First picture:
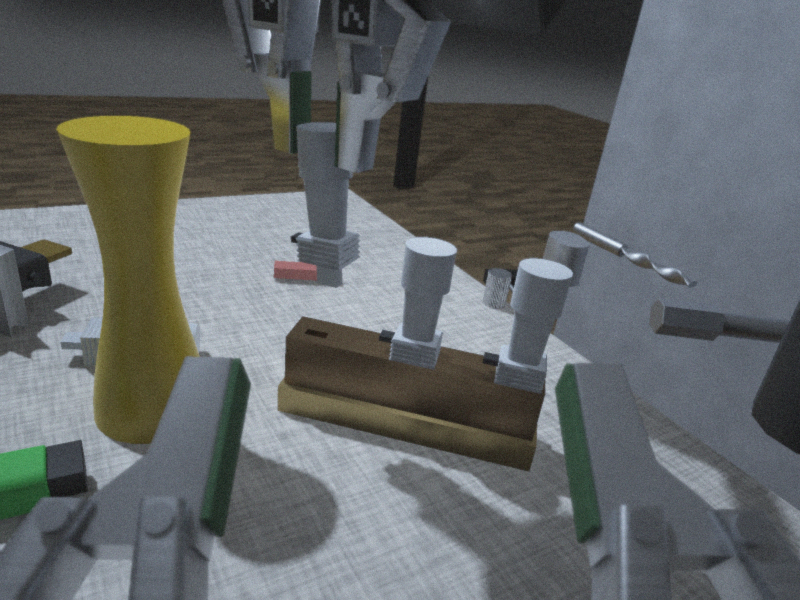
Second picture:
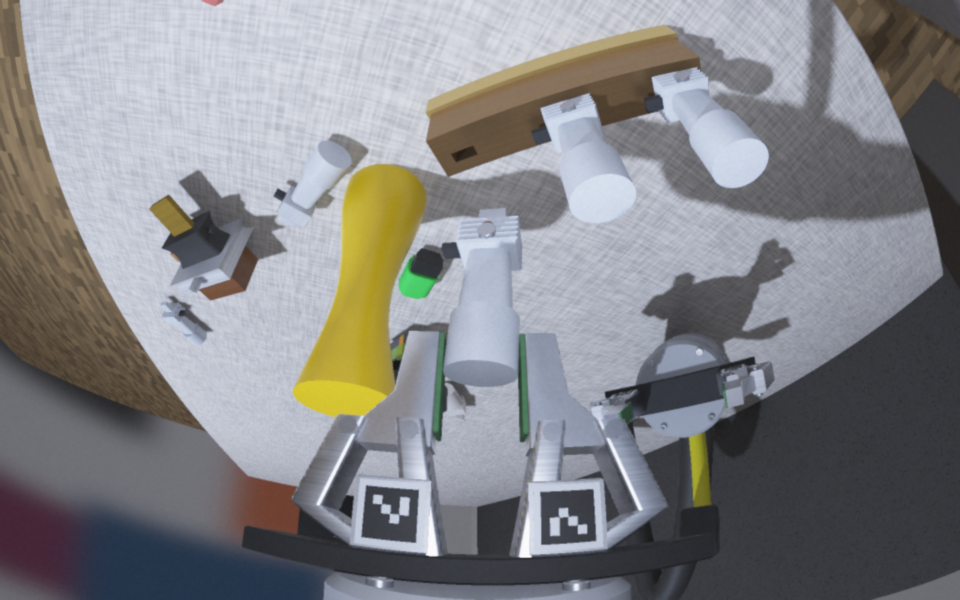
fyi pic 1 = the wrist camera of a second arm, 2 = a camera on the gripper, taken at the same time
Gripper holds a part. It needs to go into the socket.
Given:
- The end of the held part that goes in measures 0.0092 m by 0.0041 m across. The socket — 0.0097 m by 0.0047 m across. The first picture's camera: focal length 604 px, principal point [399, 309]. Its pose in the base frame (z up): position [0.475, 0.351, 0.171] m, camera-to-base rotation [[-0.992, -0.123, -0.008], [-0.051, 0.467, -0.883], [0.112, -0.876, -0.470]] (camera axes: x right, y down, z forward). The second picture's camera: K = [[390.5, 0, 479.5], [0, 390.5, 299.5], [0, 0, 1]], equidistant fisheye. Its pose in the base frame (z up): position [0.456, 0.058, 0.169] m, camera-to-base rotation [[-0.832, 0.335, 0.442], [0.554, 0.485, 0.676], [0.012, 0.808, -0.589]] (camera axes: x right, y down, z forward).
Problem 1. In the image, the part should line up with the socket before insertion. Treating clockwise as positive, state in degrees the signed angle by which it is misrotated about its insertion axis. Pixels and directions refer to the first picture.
+14°
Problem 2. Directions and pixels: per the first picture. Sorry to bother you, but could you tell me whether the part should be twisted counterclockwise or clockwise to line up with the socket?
Counterclockwise
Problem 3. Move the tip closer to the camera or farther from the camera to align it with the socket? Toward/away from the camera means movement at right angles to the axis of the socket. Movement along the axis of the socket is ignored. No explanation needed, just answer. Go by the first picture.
farther
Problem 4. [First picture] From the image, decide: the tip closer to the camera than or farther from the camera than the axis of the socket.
closer
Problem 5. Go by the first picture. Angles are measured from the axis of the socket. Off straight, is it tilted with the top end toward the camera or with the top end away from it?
Top away
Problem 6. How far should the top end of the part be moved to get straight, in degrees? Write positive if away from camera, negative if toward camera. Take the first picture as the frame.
-2°
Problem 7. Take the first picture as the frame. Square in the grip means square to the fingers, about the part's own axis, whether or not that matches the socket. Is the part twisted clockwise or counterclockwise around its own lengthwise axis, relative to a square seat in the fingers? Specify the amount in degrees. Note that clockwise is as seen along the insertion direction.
counterclockwise, 10 degrees
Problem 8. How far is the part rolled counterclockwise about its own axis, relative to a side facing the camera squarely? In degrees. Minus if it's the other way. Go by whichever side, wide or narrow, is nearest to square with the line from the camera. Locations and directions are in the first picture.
-34
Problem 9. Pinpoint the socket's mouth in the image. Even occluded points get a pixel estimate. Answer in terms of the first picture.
[316, 333]
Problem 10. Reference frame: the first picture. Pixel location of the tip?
[329, 284]
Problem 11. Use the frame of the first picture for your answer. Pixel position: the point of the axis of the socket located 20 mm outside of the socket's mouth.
[318, 292]
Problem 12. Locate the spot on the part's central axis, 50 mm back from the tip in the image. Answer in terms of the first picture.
[325, 157]
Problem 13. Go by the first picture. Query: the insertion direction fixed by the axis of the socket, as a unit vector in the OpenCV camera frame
[-0.11, 0.88, 0.47]
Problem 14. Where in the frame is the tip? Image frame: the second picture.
[493, 212]
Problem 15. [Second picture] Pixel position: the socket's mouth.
[464, 154]
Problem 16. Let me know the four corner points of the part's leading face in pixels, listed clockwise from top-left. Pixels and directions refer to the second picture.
[480, 209], [505, 207], [506, 216], [482, 217]
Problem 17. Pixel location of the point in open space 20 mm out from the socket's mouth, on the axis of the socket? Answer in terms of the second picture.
[463, 183]
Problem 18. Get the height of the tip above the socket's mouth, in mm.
30 mm
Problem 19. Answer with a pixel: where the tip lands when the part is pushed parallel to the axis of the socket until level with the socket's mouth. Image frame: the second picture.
[490, 165]
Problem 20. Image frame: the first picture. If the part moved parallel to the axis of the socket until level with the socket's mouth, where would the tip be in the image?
[325, 347]
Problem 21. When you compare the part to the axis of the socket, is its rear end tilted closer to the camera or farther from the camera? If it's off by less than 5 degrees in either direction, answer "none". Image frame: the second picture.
none
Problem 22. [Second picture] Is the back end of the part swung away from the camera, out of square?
Yes
